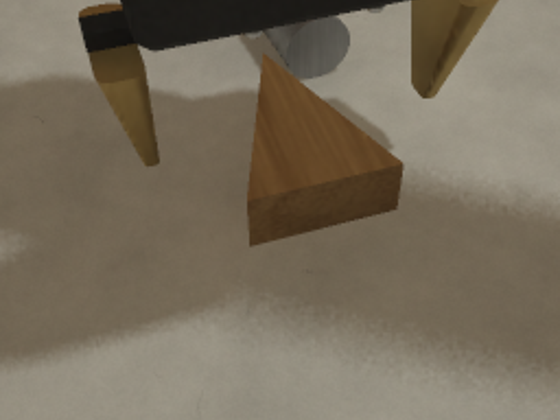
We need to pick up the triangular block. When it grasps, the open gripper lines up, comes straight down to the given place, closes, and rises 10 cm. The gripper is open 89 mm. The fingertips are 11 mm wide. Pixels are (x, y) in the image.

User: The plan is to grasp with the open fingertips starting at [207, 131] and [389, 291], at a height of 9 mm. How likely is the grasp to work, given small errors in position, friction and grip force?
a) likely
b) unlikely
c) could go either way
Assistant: c
